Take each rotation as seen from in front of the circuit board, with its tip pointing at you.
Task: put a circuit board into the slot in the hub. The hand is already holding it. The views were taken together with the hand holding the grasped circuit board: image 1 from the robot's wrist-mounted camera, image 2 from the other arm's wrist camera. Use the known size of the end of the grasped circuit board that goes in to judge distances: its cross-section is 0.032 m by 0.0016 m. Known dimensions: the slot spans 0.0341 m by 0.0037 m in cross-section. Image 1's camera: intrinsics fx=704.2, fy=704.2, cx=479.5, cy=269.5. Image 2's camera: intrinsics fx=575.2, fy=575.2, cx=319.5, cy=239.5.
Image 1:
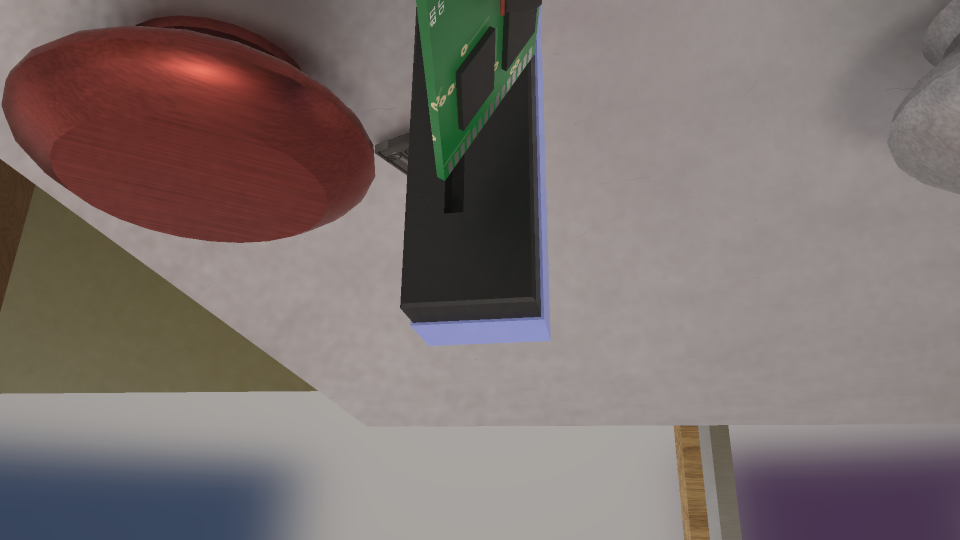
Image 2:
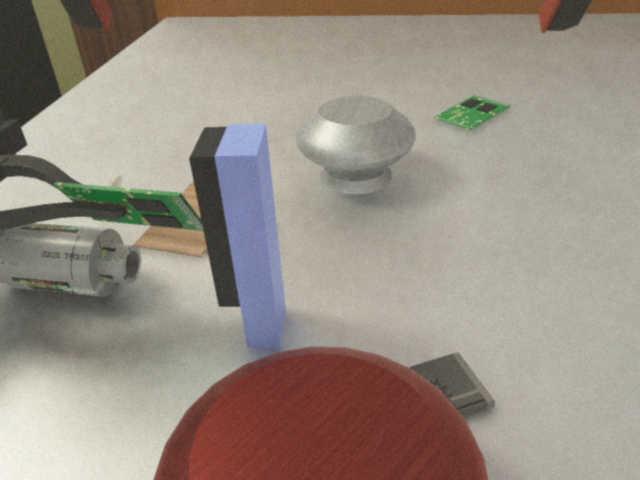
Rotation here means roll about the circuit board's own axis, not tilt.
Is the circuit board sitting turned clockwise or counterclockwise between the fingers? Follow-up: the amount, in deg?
Counterclockwise, 31 degrees
